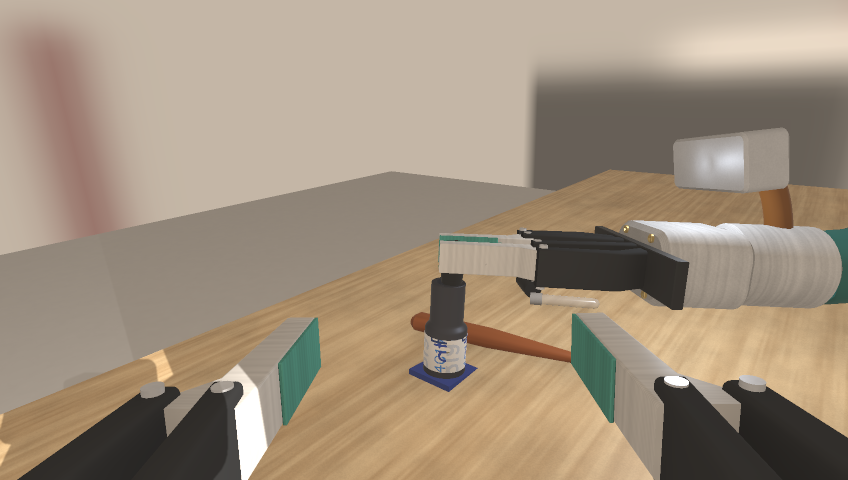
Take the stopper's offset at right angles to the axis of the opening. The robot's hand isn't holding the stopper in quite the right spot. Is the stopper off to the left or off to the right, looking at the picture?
It's off to the right.

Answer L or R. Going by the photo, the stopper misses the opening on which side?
R

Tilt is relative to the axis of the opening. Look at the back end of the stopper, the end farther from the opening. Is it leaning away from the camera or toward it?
Toward it

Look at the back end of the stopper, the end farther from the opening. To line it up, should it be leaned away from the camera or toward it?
Away

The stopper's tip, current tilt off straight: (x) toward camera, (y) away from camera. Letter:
y
